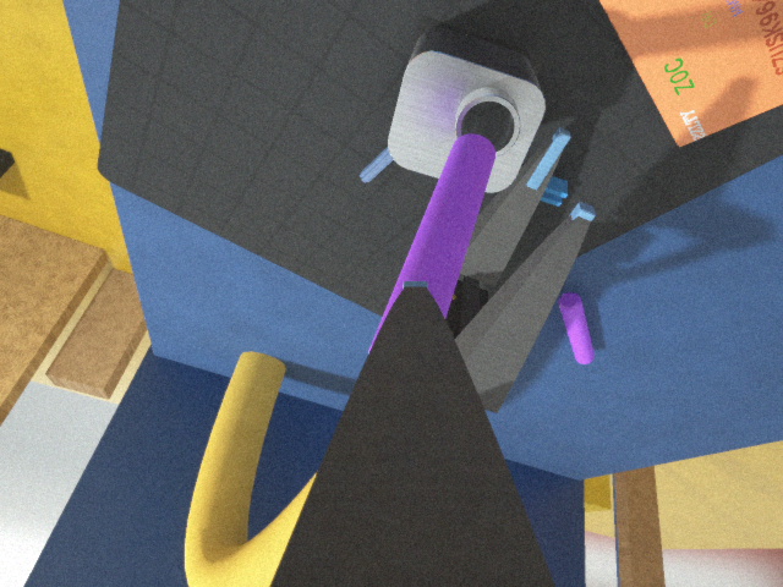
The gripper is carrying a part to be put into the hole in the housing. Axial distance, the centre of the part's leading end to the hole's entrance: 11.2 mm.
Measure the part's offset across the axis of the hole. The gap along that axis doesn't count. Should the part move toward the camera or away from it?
toward

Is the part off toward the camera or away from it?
away

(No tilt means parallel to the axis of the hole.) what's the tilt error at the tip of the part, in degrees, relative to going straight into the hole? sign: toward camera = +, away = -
+12°

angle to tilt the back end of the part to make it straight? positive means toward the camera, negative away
+12°

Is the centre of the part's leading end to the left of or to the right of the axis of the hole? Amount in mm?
Left, 5.8 mm

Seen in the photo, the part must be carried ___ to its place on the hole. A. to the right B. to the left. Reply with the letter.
A

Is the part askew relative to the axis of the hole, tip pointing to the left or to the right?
Right

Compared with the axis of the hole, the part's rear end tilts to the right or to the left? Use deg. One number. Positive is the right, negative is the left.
-13
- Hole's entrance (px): (487, 128)
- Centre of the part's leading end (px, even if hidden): (474, 150)
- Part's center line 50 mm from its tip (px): (443, 235)
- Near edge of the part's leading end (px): (472, 135)
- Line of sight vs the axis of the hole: 20°
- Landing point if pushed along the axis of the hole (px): (474, 140)
